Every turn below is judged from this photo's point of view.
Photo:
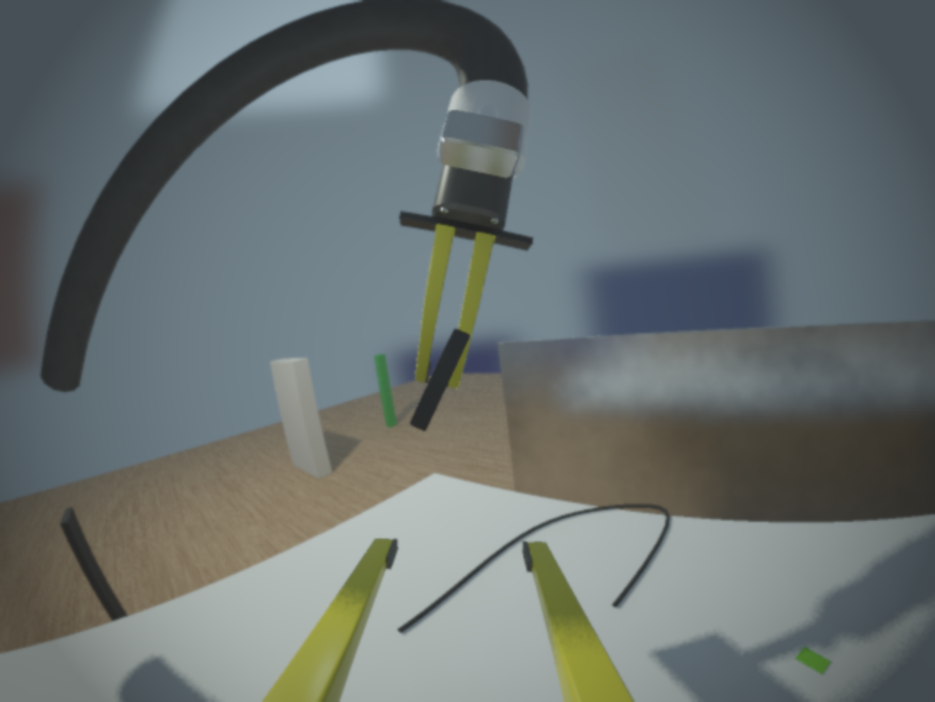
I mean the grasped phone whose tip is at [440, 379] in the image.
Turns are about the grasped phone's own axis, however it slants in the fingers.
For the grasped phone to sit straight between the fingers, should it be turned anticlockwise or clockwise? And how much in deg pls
Anticlockwise, 15 degrees
